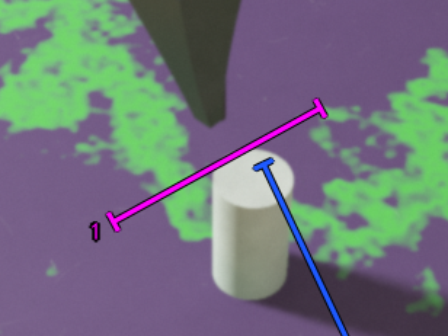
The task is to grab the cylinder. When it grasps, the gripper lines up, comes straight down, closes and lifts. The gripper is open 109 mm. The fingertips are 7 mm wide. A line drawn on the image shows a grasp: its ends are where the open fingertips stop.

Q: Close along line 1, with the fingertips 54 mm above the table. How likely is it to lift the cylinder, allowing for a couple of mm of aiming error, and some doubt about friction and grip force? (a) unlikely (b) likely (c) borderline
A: a
